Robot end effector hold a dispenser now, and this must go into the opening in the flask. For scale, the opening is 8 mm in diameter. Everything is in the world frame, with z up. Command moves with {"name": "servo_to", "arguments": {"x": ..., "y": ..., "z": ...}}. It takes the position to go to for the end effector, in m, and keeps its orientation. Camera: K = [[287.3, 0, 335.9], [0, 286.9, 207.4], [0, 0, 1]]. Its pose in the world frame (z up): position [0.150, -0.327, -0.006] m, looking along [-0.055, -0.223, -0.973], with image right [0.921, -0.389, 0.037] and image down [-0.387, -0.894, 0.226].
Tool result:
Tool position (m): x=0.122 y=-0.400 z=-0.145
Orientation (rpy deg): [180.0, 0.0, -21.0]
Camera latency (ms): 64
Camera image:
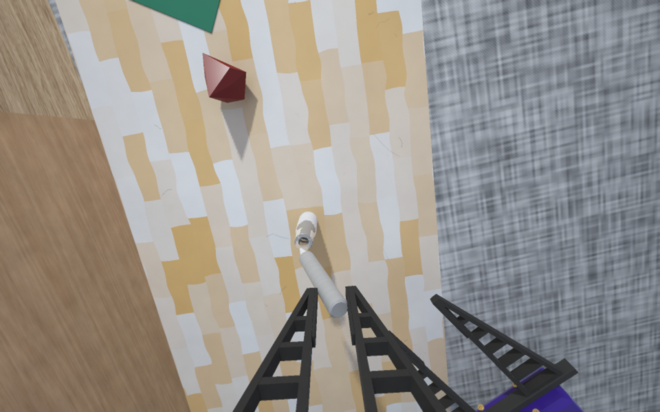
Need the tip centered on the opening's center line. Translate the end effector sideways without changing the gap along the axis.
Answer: {"name": "servo_to", "arguments": {"x": 0.123, "y": -0.400, "z": -0.145}}
